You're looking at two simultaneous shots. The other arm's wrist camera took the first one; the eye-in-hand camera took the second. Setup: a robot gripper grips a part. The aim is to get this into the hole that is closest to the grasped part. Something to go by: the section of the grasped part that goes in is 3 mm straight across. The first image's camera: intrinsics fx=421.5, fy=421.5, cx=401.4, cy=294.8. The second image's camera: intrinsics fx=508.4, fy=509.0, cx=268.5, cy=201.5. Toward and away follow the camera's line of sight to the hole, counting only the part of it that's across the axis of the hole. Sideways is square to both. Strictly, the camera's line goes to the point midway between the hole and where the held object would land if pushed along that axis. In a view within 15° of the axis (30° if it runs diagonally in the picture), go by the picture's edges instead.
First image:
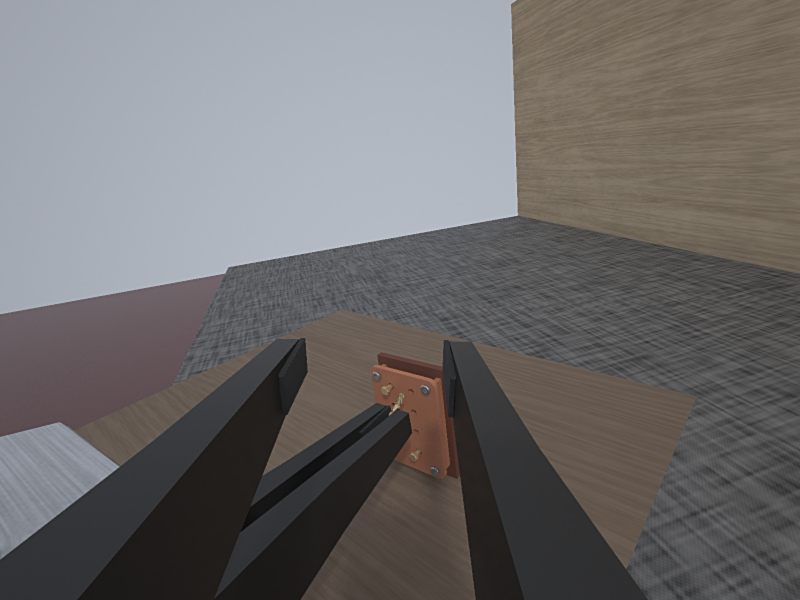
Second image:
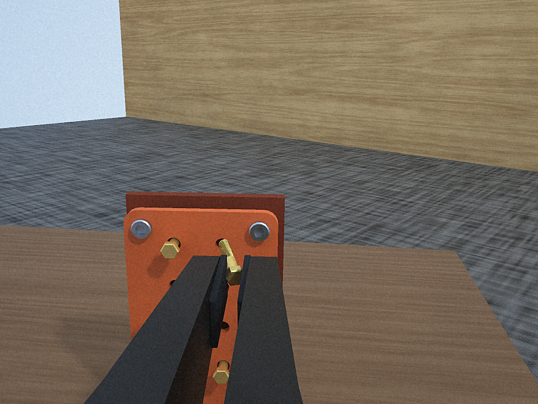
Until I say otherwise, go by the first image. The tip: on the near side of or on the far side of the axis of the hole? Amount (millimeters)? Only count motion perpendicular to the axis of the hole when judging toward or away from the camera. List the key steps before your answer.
The first image: tip at [401, 395], hole at [410, 392]
The second image: tip at [223, 243], hole at [221, 245]
Let g be the gap along the axis, d the offset away from the first image's camera, and s the offset downward in the first image
s ≈ -1.9 mm
In the first image it looks 5.0 mm out along the axis: 0.75 g + 0.66 d = 5.0
In the second image it looks -0.5 mm out along the axis: 0.37 g + 0.81 d + 0.45 s = -0.5
Solving: g = 10.5 mm, d = -4.4 mm
So: Near side, 4.4 mm
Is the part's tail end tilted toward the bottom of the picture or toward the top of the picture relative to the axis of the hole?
Down
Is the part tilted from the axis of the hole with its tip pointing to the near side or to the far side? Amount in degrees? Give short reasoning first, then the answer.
Tip at [401, 395]
10 mm back along its center line: [396, 409]
If it were straight, that would be at [390, 405]
The difference has a component of 0.7 px to the near side
At about 1.2 px/mm, that's 0.7 / 1.2 = 0.6 mm
Its tail end leans asin(0.6 / 10) = 3° that way, so its tip points to the far side
So: Far side, 3°
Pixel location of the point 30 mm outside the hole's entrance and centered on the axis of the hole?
[377, 421]
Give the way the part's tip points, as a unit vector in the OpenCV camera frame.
[0.29, -0.54, 0.79]
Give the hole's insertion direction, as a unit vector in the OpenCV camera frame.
[0.59, -0.33, 0.74]
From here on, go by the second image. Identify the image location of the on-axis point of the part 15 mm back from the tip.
[235, 275]
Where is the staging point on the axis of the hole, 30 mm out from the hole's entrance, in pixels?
[208, 289]
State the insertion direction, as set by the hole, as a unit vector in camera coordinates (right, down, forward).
[0.02, -0.27, 0.96]
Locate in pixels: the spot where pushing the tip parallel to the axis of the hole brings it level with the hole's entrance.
[227, 231]
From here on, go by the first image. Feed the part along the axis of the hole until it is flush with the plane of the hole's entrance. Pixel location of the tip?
[412, 386]
